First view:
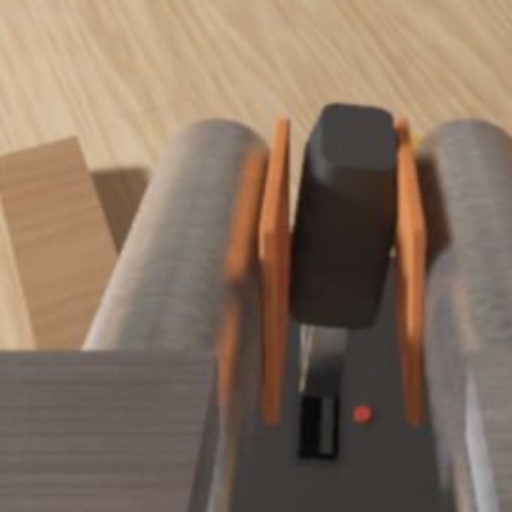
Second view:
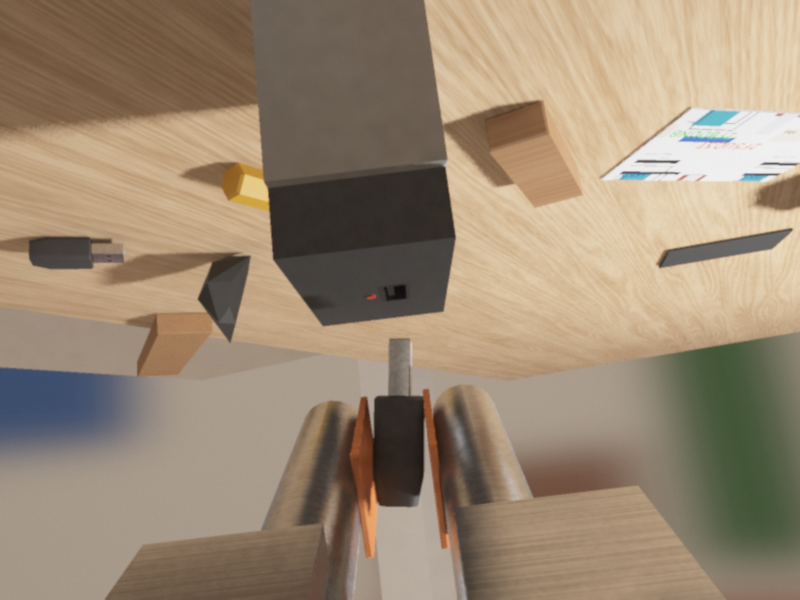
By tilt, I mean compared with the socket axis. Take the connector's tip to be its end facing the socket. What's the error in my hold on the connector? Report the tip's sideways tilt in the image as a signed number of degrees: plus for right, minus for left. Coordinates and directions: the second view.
7°
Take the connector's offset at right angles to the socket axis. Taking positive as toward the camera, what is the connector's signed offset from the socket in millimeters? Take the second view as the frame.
-0.7 mm
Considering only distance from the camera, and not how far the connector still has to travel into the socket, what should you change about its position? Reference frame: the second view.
Move it closer to the camera
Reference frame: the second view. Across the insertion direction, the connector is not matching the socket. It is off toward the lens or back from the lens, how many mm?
Back from the lens, 0.7 mm.
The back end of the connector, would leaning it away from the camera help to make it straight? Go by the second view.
No
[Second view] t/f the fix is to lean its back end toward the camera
true
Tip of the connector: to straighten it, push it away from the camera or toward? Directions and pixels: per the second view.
Away
